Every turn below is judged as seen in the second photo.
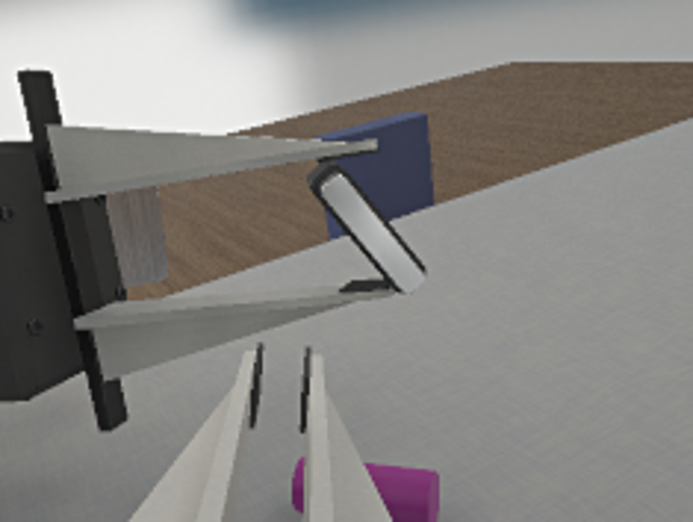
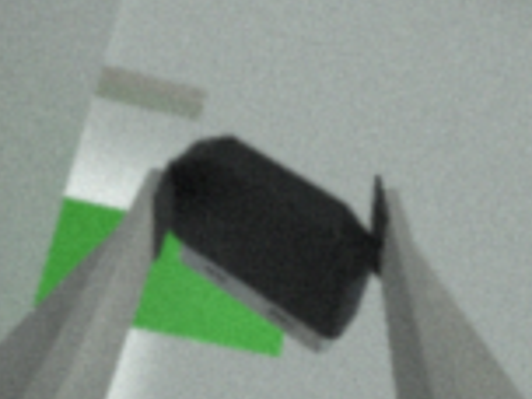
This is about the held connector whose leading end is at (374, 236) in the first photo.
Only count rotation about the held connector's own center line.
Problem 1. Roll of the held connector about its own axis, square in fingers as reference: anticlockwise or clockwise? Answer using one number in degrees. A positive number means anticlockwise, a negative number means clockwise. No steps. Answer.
-31
